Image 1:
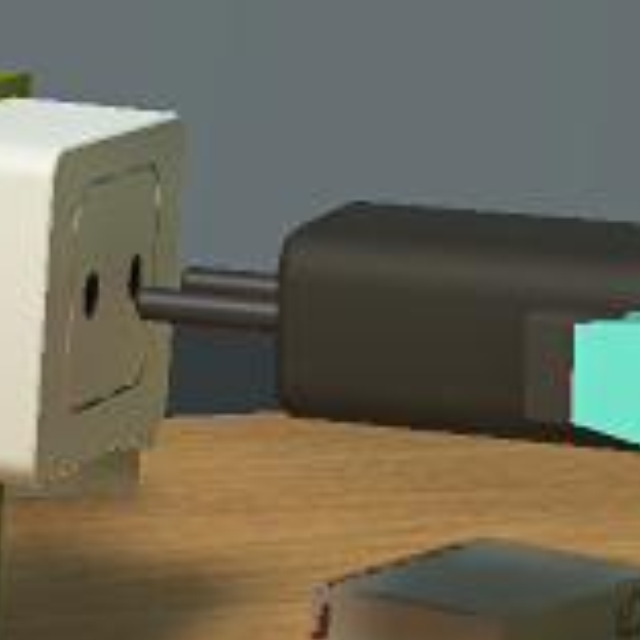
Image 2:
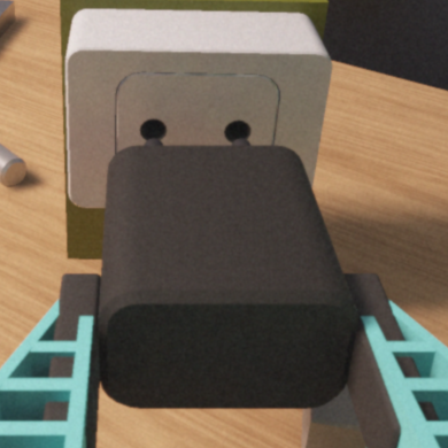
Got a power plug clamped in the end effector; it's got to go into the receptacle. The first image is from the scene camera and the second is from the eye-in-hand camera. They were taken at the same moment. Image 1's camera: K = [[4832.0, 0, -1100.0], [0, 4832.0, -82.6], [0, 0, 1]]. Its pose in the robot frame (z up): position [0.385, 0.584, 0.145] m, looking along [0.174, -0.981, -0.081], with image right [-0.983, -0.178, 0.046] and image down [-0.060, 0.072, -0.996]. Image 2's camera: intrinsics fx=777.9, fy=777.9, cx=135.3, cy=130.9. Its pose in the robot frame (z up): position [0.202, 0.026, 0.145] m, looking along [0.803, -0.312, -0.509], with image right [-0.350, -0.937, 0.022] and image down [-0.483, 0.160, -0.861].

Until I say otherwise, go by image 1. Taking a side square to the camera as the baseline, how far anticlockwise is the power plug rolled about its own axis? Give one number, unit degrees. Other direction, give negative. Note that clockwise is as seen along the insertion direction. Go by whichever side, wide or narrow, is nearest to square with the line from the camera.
9.2

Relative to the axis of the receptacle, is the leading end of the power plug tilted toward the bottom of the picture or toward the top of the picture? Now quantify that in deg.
1.8° down

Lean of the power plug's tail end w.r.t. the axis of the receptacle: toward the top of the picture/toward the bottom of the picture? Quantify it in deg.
1.8° up
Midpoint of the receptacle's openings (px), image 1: (113, 286)
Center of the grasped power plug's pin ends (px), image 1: (162, 292)
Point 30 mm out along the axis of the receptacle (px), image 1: (352, 315)
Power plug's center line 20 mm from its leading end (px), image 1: (322, 307)
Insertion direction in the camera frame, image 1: [-0.86, -0.08, 0.50]
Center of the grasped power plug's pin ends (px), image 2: (197, 146)
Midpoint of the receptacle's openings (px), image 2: (195, 131)
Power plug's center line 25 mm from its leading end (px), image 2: (206, 211)
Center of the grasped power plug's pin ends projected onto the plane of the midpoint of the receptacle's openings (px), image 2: (195, 131)
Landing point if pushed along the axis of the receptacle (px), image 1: (113, 286)
